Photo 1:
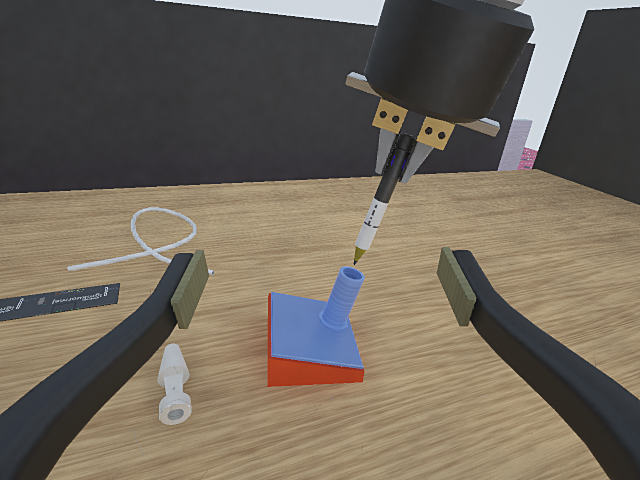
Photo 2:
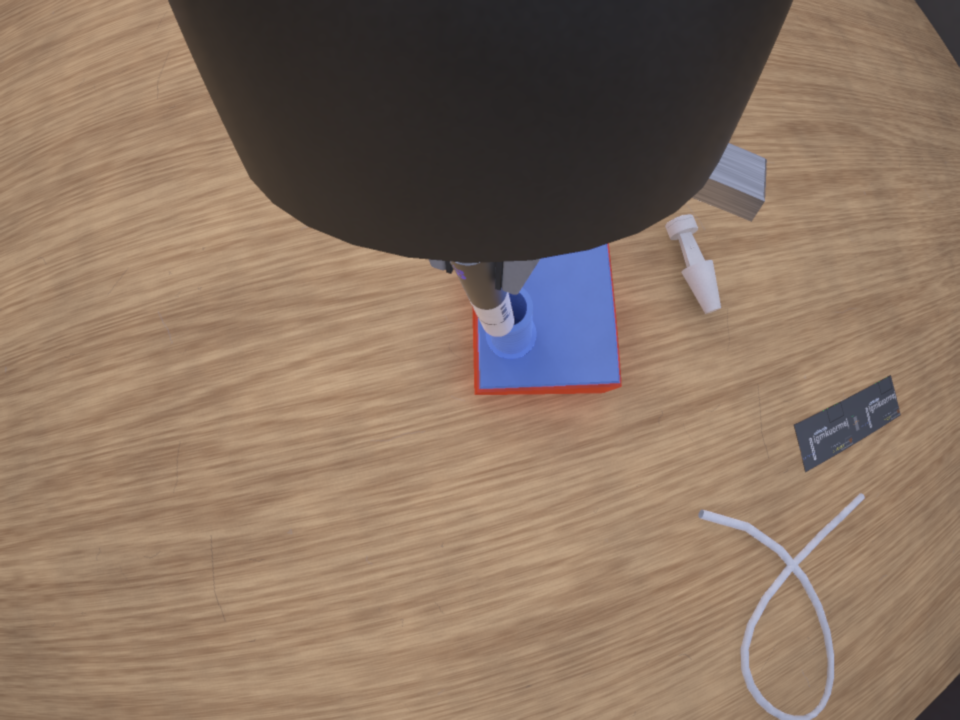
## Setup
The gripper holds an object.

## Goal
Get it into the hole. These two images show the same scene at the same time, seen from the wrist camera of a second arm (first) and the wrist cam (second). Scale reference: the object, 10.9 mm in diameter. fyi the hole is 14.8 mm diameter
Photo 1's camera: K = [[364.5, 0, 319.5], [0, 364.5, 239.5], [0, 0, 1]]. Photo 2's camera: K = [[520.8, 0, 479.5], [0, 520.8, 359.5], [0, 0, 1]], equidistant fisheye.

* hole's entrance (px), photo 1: (352, 273)
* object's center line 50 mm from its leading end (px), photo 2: (488, 293)
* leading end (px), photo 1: (354, 264)
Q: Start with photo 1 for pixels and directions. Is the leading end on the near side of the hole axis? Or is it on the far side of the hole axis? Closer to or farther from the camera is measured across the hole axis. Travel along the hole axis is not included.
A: far side
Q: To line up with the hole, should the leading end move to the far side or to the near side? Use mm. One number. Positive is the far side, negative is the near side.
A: -9.8
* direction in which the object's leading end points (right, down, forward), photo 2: [0.11, 0.15, 0.98]
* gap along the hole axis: 2.7 mm
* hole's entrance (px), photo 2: (507, 307)
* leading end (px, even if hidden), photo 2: (501, 330)
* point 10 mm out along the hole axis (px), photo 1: (357, 262)
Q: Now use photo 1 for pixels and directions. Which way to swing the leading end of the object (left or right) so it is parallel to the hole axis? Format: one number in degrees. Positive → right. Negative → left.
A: +0.6
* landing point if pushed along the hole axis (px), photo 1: (353, 267)
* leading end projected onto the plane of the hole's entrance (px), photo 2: (501, 332)
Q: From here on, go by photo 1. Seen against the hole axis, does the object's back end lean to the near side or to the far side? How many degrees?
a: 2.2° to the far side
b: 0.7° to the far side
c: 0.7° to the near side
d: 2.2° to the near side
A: a
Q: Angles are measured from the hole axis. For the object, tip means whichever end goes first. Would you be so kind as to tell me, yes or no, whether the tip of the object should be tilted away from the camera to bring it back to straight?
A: Yes
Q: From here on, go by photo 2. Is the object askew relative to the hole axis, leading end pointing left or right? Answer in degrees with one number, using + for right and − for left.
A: +1.6
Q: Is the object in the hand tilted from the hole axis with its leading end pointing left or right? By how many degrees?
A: right, 1.6°
